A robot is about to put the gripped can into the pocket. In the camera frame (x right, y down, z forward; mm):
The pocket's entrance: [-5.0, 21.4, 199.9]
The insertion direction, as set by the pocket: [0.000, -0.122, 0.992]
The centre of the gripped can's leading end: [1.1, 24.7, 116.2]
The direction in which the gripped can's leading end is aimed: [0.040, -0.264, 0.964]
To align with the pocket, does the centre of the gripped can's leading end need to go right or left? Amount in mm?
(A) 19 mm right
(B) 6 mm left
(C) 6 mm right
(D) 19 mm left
B
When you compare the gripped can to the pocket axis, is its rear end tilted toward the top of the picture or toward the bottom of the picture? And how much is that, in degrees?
down, 8 degrees
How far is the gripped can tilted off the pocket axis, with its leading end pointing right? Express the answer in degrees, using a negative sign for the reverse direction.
2
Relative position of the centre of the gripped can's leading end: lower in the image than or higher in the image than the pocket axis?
higher
